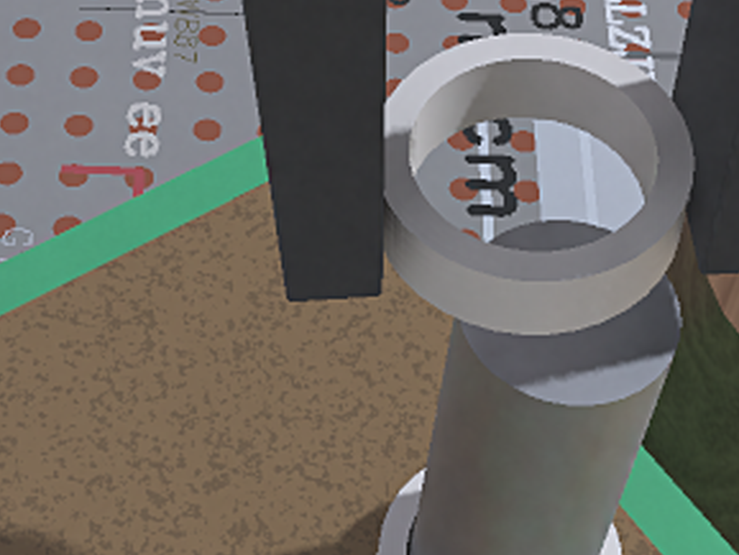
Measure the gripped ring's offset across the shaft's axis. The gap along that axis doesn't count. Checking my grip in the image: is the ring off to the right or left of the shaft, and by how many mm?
Left, 6 mm
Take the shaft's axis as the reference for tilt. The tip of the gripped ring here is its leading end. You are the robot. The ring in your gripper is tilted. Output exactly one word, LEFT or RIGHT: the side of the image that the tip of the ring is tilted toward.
RIGHT
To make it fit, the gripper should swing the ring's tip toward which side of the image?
Left
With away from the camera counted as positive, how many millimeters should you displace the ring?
-5 mm
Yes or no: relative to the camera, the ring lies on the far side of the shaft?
Yes
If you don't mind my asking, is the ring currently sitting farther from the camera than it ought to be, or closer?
farther
